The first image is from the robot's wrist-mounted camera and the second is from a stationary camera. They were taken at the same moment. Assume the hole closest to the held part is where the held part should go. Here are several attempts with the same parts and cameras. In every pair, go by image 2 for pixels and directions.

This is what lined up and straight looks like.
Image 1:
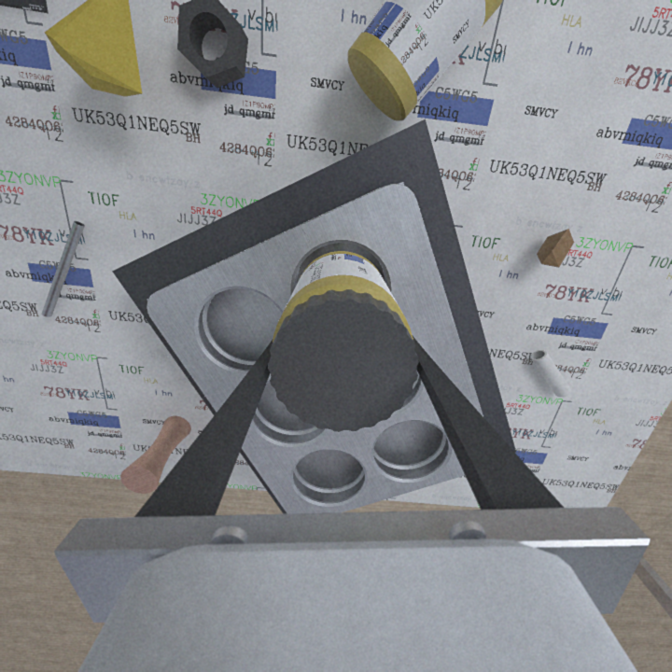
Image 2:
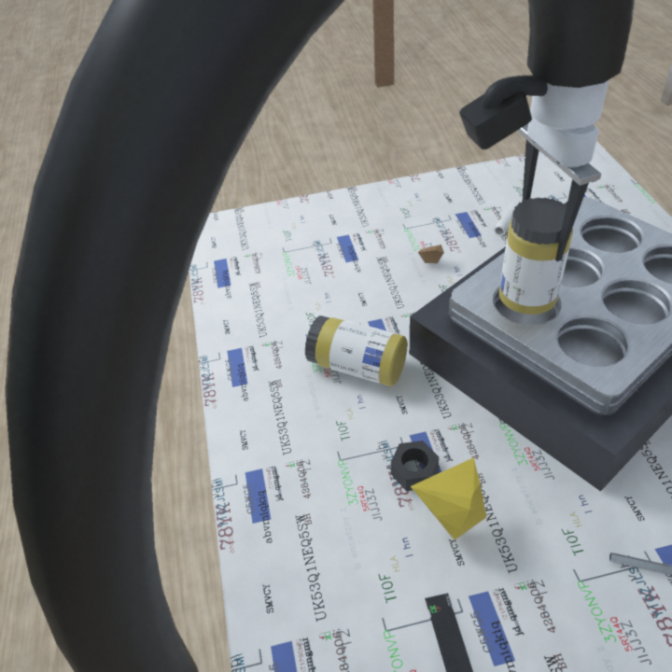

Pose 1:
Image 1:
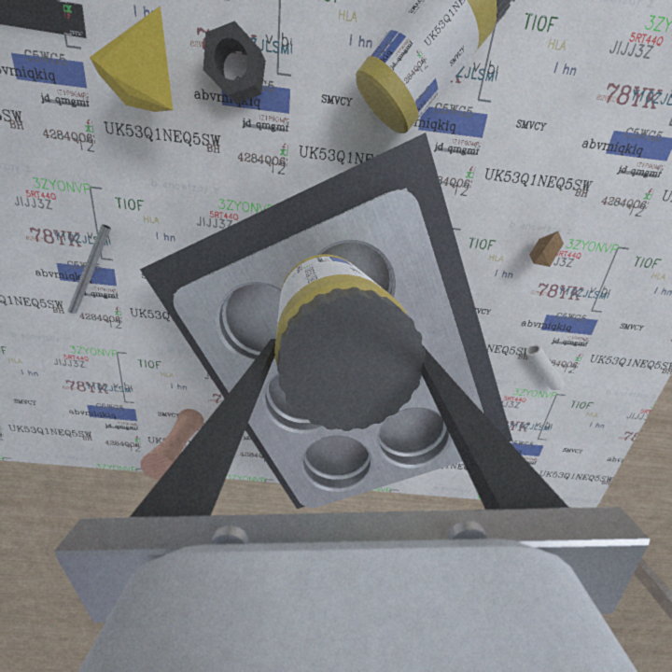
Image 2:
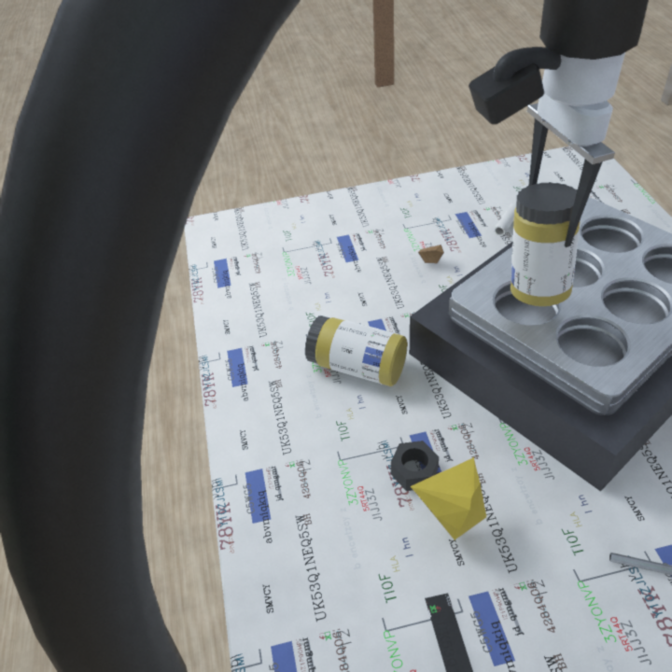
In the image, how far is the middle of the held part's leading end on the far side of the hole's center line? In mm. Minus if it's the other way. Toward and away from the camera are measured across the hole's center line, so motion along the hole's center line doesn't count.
-13.1
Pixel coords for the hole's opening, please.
(526, 301)
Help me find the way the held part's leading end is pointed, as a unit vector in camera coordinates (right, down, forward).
[0.13, 0.78, 0.61]

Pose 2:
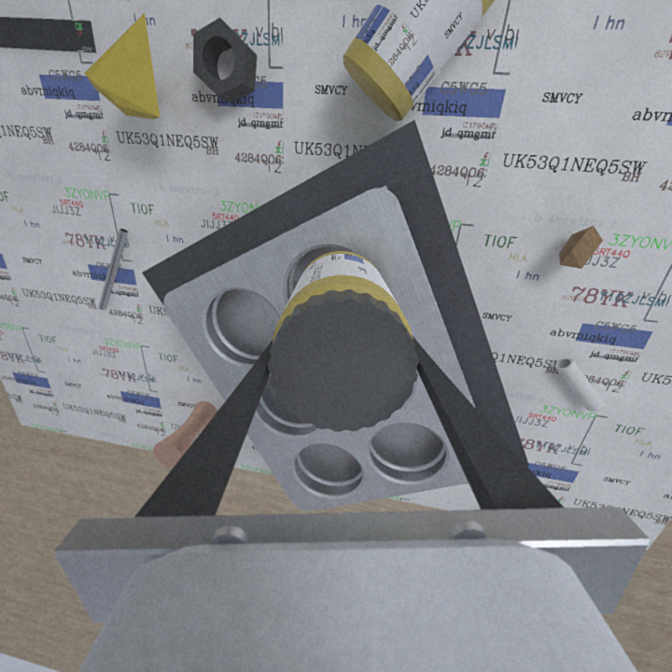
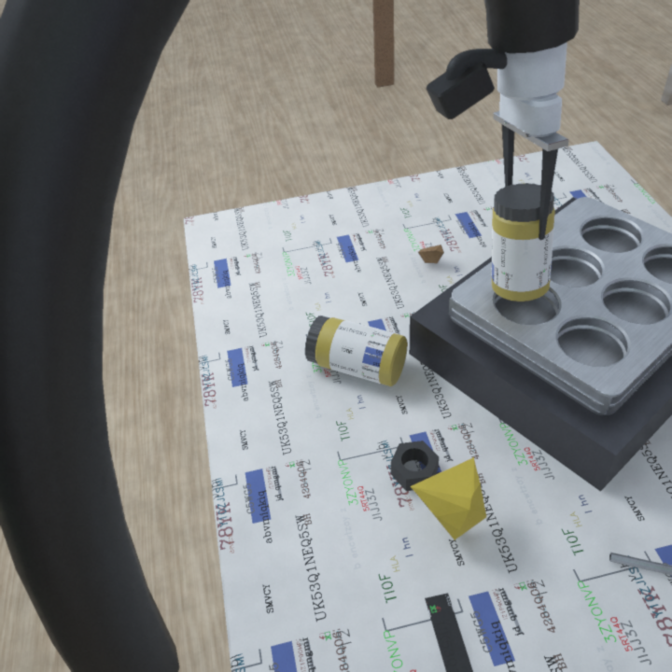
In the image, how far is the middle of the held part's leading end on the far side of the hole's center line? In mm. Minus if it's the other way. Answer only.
6.1
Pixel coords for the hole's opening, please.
(526, 301)
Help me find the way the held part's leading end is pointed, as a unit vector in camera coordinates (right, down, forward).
[0.14, 0.79, 0.60]

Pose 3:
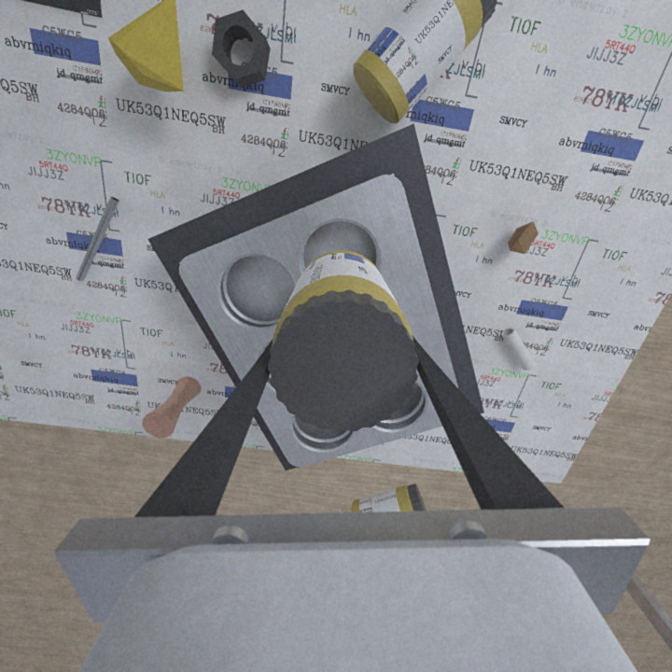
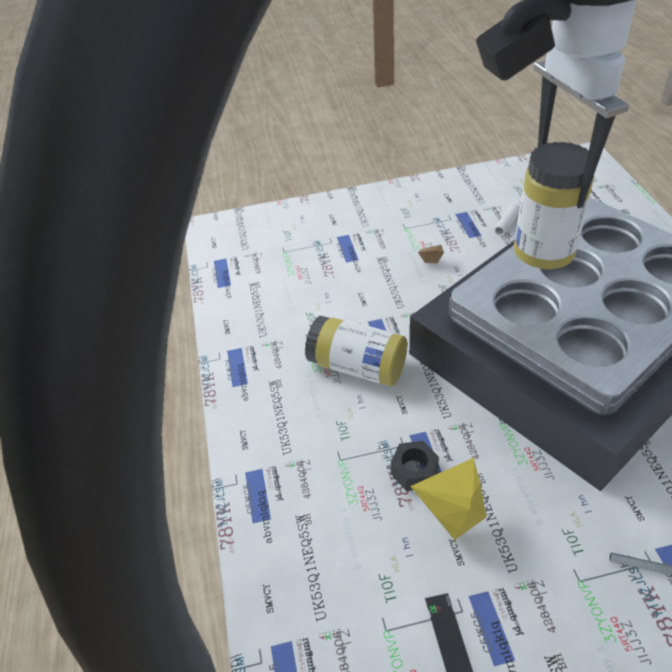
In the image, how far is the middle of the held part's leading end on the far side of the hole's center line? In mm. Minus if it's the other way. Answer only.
5.7
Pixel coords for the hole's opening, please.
(526, 301)
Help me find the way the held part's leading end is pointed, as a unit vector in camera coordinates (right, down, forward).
[0.07, 0.69, 0.72]

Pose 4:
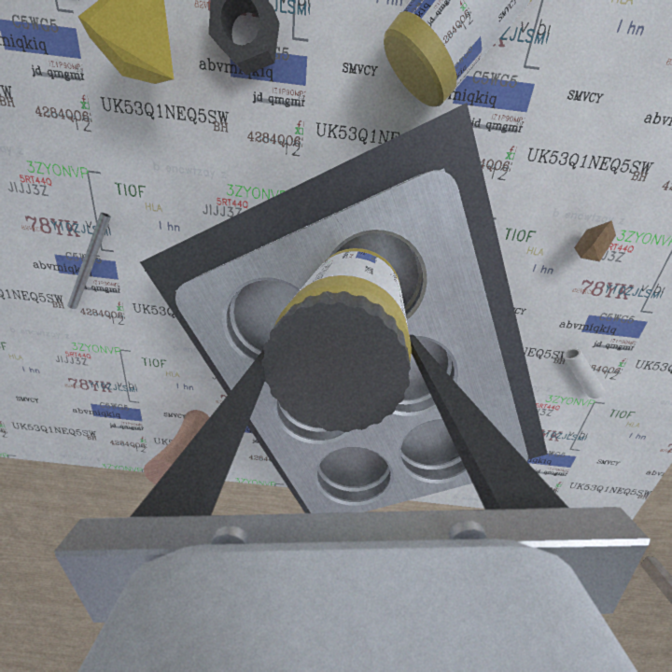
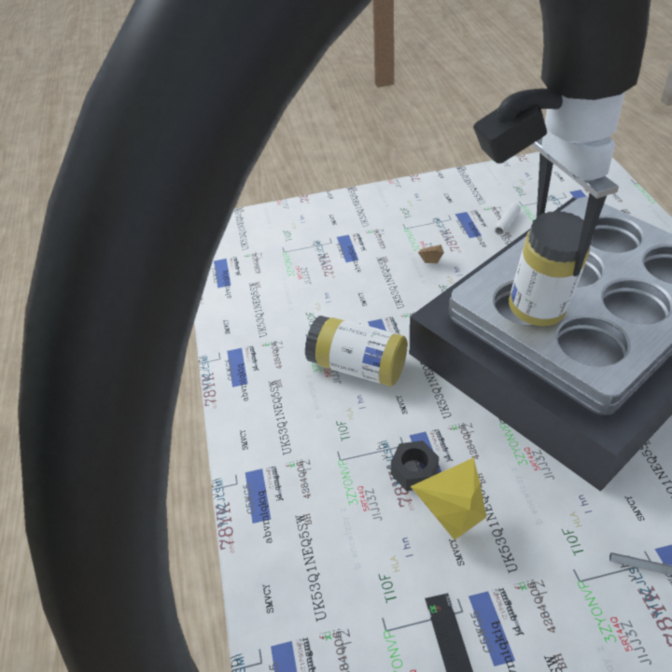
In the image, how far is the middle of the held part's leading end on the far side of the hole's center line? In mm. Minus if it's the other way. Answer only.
-6.1
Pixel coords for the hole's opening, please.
(526, 301)
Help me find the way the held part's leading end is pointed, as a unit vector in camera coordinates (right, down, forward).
[0.02, 0.63, 0.78]

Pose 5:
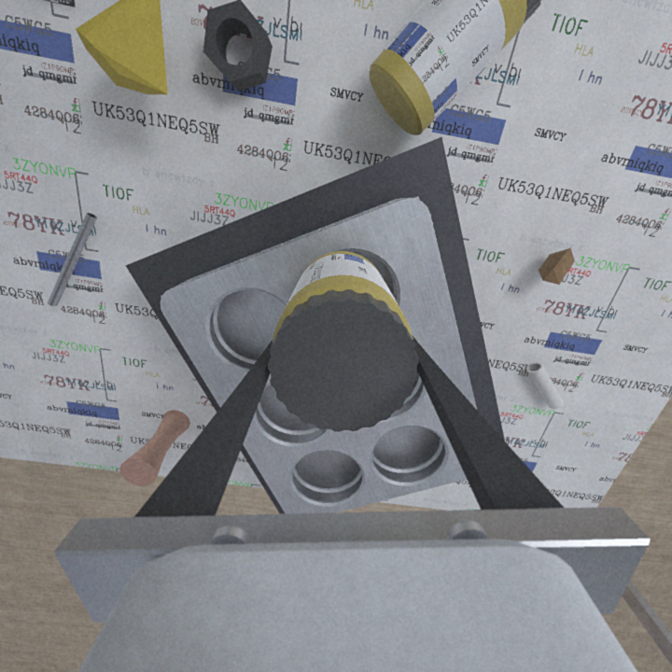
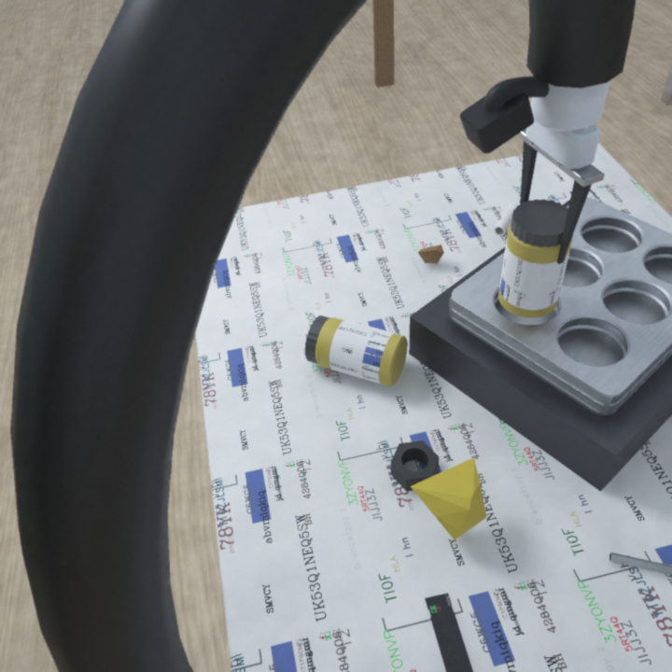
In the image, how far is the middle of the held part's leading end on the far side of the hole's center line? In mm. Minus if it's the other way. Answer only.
-9.0
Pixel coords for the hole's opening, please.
(526, 301)
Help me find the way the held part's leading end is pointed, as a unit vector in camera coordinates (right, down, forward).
[0.07, 0.69, 0.72]
